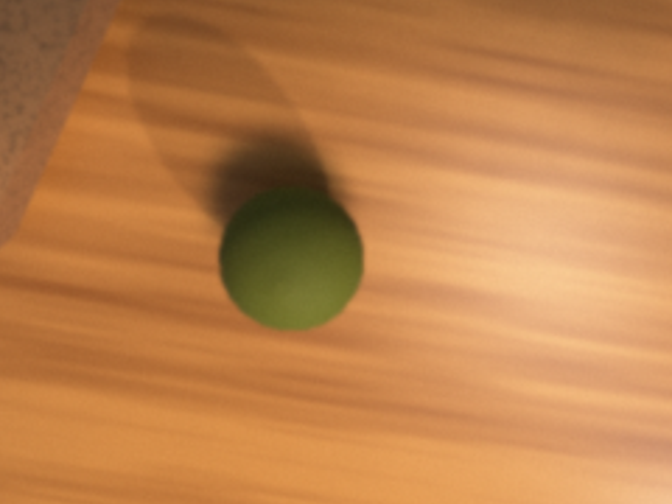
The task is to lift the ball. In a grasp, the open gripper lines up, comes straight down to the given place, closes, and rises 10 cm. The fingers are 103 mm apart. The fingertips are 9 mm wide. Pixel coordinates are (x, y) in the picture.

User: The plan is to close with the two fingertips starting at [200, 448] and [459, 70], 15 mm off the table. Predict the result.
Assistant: It's held firmly, and lifts cleanly.
